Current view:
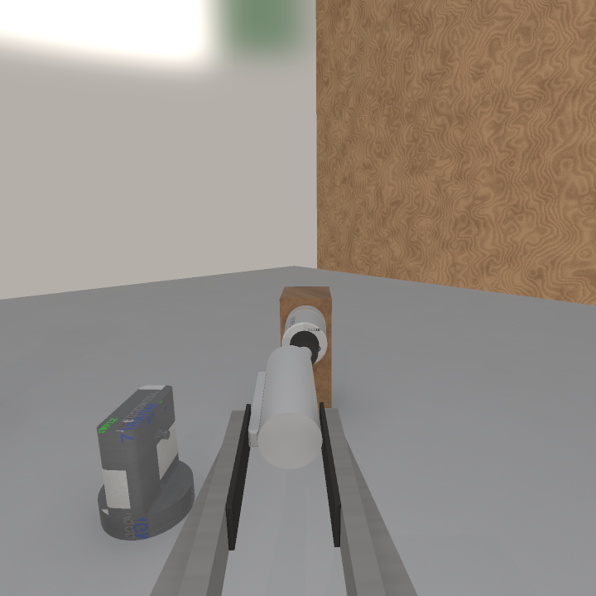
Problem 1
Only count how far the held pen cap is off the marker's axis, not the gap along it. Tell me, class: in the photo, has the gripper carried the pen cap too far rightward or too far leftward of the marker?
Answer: It has carried it too far leftward.
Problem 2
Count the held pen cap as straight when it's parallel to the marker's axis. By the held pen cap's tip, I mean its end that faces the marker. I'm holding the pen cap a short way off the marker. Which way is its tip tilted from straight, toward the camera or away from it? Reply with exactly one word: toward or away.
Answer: toward
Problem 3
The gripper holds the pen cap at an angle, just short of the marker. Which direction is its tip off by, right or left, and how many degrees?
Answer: Left, 4 degrees
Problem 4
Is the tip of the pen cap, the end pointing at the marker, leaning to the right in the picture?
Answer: No
